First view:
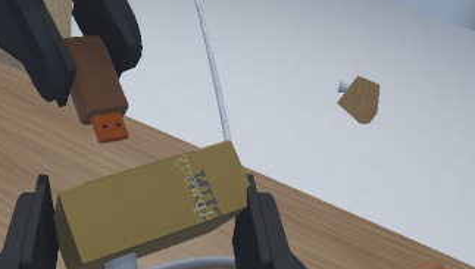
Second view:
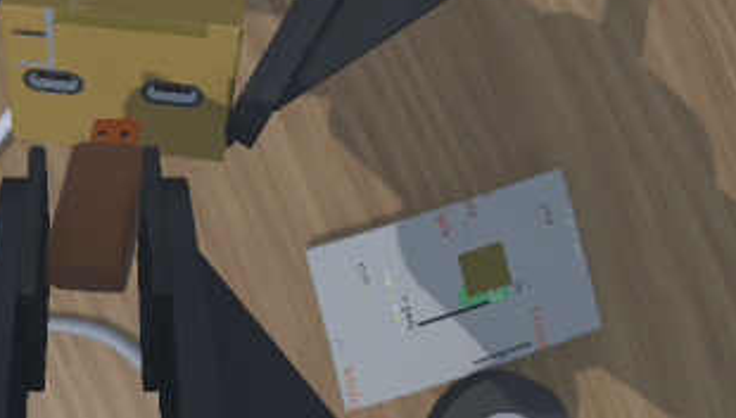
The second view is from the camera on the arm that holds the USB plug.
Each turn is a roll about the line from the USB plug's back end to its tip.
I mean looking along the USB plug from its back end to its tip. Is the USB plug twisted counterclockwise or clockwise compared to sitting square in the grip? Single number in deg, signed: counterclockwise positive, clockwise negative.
+12

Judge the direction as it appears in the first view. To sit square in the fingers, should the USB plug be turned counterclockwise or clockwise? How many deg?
12 deg counterclockwise

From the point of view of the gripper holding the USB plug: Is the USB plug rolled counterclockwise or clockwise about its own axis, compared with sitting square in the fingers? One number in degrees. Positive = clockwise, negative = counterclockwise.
-12

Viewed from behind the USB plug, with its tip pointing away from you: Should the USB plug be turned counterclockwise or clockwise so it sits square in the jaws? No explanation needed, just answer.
Clockwise
